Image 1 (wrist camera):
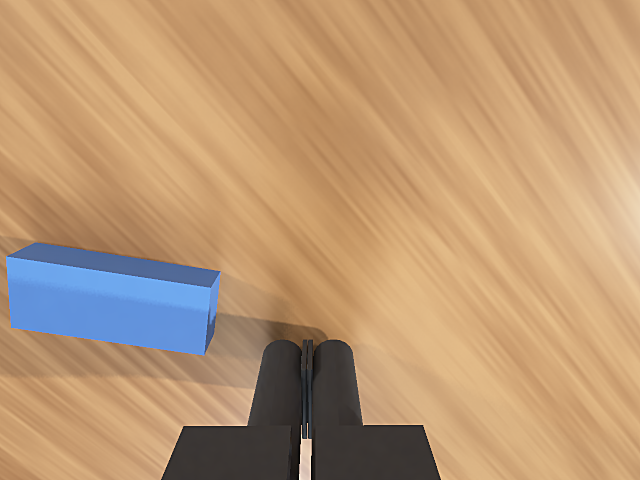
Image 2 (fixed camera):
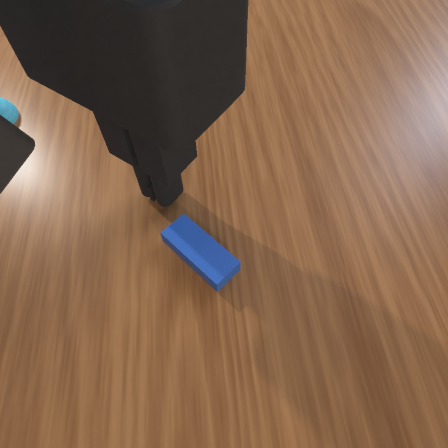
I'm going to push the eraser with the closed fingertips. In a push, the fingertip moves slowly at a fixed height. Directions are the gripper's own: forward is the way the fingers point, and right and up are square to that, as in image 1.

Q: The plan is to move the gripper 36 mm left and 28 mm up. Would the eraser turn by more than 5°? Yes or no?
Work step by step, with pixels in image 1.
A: The push goes from (308, 372) to (178, 288).
In image 1, it goes mostly left.
The center of mass is at (119, 298).
The push's line passes above the center of mass.
Pushing left, above the center of mass, turns it counterclockwise.
Answer: Yes
